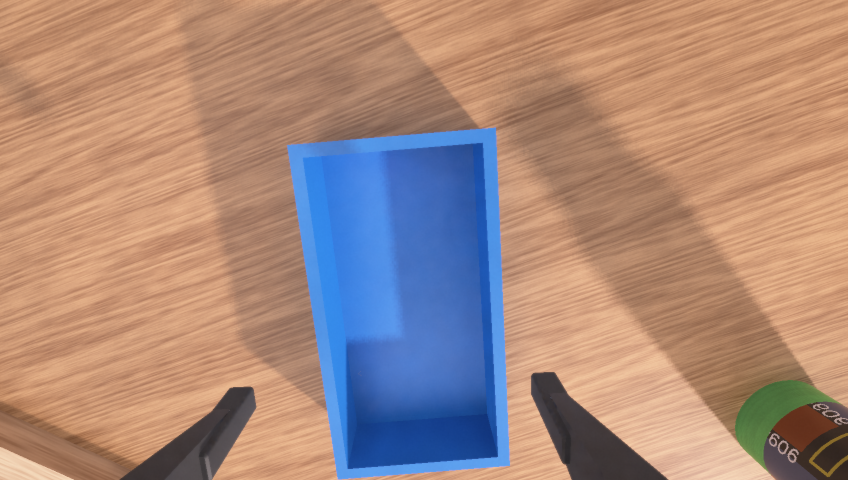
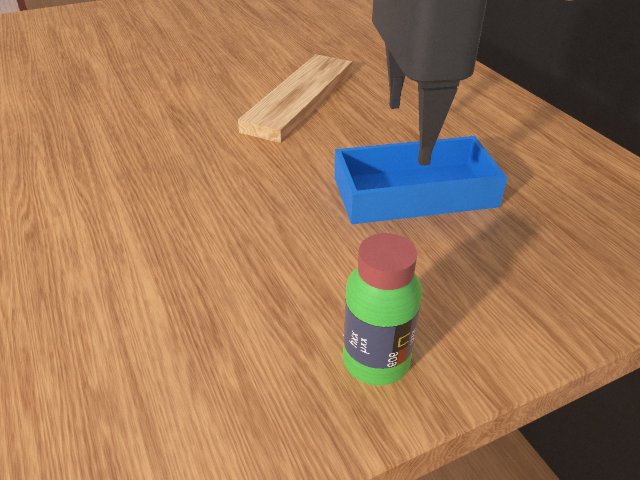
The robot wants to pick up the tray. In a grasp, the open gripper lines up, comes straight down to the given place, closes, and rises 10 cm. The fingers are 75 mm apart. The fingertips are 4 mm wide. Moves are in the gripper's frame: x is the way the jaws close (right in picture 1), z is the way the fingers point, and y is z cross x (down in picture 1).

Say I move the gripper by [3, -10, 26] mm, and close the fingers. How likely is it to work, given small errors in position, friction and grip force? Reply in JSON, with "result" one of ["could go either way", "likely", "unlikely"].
{"result": "could go either way"}

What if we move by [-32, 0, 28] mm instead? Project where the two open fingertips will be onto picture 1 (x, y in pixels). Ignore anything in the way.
[193, 352] and [415, 342]

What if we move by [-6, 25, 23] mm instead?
[275, 423] and [495, 412]

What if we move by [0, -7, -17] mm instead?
[224, 412] and [549, 396]
